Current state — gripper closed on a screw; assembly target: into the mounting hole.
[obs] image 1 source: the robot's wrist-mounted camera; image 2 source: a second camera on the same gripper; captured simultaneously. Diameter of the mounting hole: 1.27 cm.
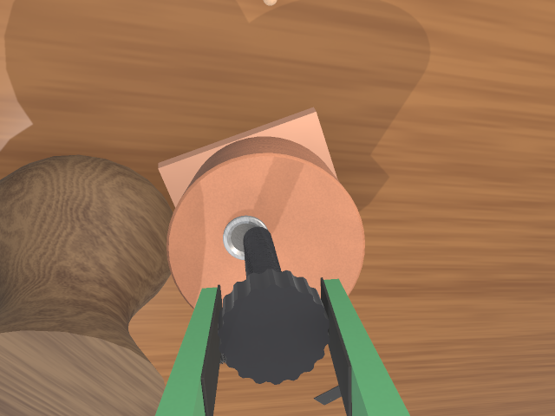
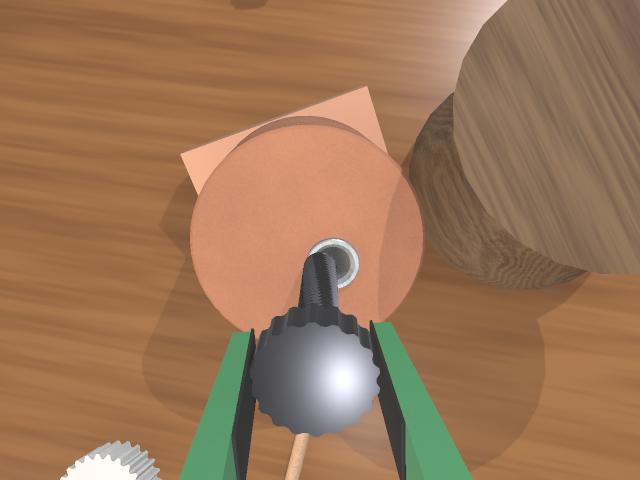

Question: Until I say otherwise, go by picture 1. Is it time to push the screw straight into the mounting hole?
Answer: No. Tilt the screw's tail end 4° left, pivoting on its leading end. Shift the screw 4.6 mm left. Then push it straight in.

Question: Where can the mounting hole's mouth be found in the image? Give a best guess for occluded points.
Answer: (246, 239)

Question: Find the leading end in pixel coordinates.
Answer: (257, 239)

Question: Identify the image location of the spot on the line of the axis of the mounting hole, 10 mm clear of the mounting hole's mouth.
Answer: (245, 248)

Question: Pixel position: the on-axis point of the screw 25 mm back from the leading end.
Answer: (262, 264)

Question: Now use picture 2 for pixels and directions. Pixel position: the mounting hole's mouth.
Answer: (333, 265)

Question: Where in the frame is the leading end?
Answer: (320, 267)

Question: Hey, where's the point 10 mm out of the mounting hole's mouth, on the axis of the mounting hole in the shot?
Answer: (335, 275)

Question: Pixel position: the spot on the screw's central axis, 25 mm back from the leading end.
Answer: (318, 296)

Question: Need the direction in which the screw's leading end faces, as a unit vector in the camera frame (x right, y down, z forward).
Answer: [0.02, -0.31, 0.95]

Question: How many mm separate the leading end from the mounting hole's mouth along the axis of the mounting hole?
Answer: 1.4 mm

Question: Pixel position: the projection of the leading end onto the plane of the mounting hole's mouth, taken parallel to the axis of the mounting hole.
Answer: (320, 265)

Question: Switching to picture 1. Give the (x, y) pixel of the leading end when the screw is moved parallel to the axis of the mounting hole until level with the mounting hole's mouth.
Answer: (257, 238)

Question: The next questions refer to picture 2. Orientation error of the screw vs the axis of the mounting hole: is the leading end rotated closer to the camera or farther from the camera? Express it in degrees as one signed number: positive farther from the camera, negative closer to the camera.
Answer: 0

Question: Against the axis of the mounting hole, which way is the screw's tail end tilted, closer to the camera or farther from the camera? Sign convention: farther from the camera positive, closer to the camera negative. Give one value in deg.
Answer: 0

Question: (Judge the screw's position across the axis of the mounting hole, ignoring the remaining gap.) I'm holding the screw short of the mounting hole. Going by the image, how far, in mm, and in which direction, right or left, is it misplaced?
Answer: 4.6 mm, left
